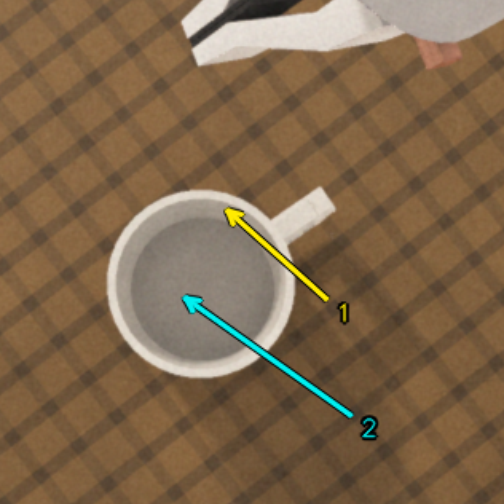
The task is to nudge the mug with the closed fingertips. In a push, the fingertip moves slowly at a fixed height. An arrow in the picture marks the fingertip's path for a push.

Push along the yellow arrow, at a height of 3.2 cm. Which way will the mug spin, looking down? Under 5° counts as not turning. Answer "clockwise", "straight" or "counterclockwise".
counterclockwise
